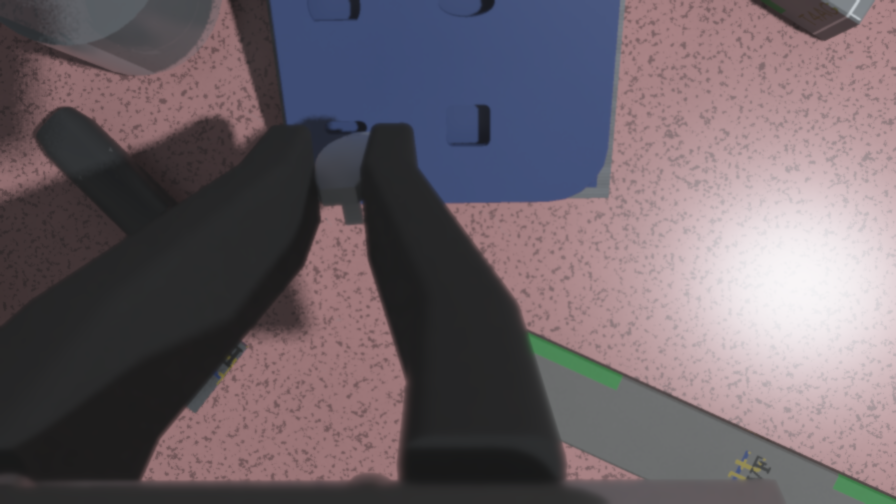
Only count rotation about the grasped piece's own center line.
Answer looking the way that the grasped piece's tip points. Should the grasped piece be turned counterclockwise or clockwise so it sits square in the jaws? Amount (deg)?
5 degrees clockwise
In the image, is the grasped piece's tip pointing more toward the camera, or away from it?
away
